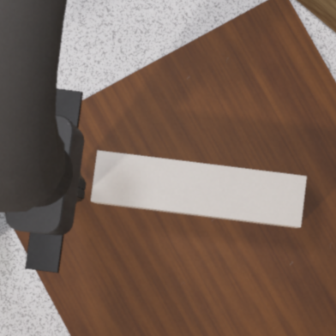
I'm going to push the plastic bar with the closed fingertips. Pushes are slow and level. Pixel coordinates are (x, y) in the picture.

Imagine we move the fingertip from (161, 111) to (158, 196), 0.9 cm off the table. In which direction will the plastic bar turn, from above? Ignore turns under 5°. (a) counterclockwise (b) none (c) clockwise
a
